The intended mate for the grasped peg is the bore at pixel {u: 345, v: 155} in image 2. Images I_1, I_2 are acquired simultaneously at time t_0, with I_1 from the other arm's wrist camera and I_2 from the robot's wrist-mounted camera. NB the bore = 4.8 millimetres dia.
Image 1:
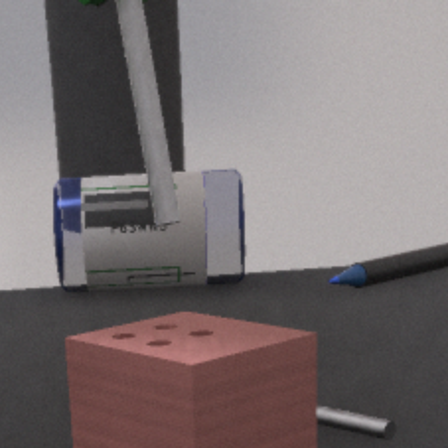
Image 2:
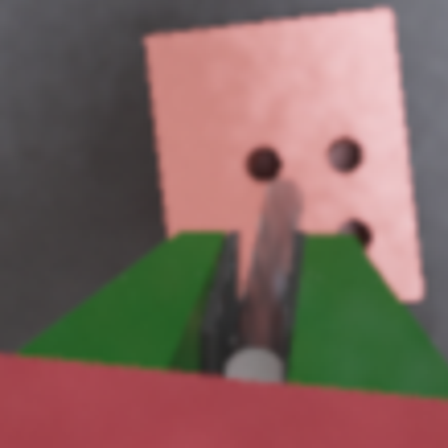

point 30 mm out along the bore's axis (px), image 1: [150, 172]
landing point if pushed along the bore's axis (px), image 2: [289, 199]
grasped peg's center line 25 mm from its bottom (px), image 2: [274, 257]
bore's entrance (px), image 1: [159, 343]
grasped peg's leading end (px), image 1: [168, 223]

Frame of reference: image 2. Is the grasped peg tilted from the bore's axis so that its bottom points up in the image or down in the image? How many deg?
14 degrees up

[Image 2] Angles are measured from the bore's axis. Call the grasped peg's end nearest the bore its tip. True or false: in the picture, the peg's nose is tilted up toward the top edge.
True
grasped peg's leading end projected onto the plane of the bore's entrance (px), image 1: [173, 332]
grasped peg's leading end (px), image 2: [284, 197]

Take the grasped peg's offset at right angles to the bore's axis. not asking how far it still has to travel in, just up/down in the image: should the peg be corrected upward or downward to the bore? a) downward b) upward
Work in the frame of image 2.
b
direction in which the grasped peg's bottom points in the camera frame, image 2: [0.01, -0.28, 0.96]

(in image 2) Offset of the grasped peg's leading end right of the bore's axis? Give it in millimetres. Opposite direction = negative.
-6.9

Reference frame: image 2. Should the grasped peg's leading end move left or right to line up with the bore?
right
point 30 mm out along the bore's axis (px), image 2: [346, 144]
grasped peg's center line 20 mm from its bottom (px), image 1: [148, 111]
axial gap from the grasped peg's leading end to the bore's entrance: 20.2 mm

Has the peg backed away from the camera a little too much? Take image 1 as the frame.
Yes
